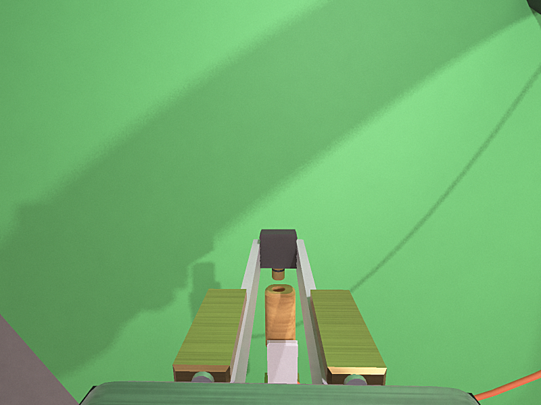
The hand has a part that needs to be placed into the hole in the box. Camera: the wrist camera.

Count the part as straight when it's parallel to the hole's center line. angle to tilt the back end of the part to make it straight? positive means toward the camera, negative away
-8°
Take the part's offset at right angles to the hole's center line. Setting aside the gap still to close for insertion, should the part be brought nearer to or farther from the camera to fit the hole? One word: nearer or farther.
farther
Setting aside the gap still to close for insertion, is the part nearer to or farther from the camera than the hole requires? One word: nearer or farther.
nearer
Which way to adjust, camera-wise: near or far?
Far.
